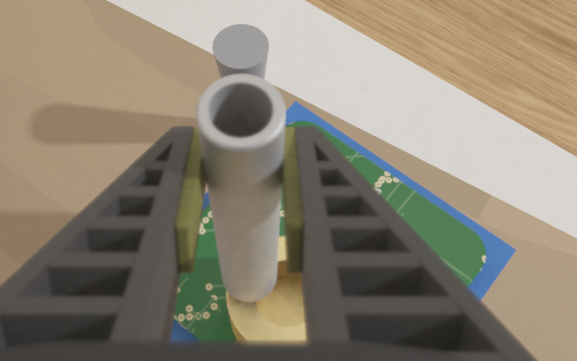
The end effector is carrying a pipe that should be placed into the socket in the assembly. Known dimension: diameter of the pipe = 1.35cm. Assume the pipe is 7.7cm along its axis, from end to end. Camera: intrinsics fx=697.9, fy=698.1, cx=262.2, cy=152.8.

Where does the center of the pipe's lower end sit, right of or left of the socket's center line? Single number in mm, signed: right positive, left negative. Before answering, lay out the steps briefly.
Leading end at [249, 275], socket at [287, 292]
Gap along the axis ≈ 4.3 mm
Pushed straight in, it lands at [249, 280]
Its miss has a component of 37.6 px left
Scale that way ≈ 4.0 px/mm
Offset = 37.6 / 4.0 = 9.4 mm
Answer: -9.4
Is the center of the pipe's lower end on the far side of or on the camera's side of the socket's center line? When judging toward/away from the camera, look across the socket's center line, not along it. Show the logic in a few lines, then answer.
Leading end at [249, 275], socket at [287, 292]
Gap along the axis ≈ 4.3 mm
Pushed straight in, it lands at [249, 280]
Its miss has a component of 12.8 px away from the camera
Scale that way ≈ 3.85 px/mm
Offset = 12.8 / 3.85 = 3.3 mm
Answer: Far side
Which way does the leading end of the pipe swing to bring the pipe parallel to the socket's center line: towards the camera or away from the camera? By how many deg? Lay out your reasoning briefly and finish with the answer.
Leading end at [249, 275]
50 mm back along its center line: [244, 187]
If it were straight, that would be at [240, 180]
The difference has a component of 6.4 px towards the camera
At about 4.86 px/mm, that's 6.4 / 4.86 = 1.3 mm
Its back end leans asin(1.3 / 50) = 1° that way, so its leading end points away from the camera
Answer: 1° towards
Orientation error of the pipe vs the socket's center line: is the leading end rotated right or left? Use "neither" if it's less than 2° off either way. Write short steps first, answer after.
Leading end at [249, 275]
50 mm back along its center line: [244, 187]
If it were straight, that would be at [240, 180]
The difference has a component of 4.7 px right
At about 5.46 px/mm, that's 4.7 / 5.46 = 0.9 mm
Its back end leans asin(0.9 / 50) = 1° that way, so its leading end points left
Answer: neither
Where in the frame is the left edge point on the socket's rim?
[253, 293]
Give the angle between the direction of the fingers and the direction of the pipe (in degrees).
56
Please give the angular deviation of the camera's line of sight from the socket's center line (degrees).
19
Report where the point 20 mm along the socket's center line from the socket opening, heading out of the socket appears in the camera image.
[289, 263]
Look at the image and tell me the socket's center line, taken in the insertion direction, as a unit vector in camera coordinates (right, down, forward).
[0.02, 0.50, 0.87]
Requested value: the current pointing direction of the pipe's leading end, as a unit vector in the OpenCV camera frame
[0.00, 0.47, 0.88]
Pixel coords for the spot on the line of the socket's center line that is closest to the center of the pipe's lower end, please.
[288, 286]
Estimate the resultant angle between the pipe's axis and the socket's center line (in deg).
2
